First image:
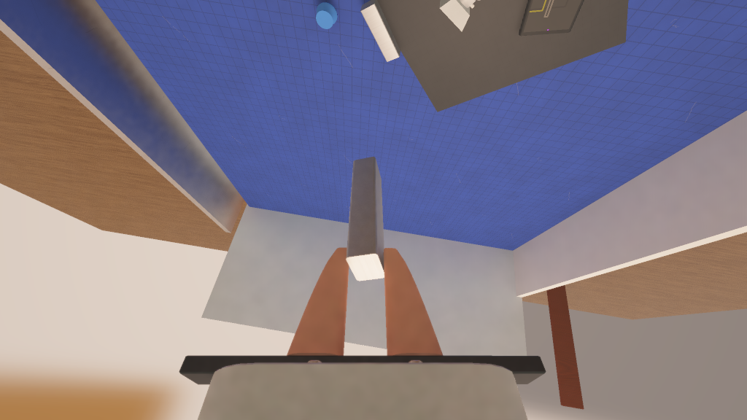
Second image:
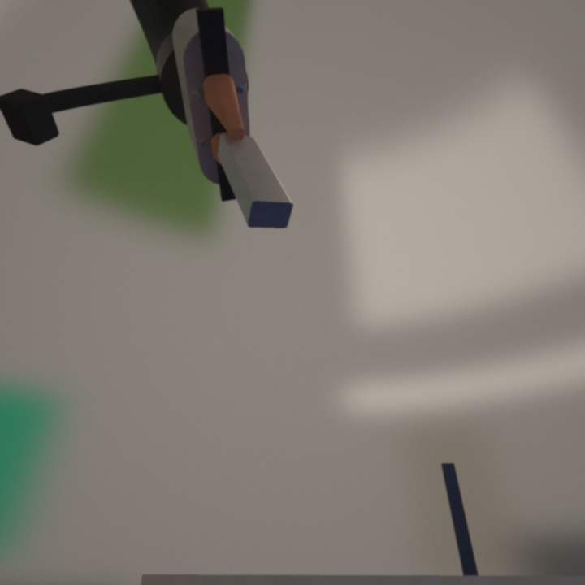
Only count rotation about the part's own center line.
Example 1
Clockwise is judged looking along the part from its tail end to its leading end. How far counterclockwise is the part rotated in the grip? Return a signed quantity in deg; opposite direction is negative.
+14

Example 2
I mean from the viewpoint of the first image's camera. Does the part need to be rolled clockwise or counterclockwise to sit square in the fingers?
clockwise
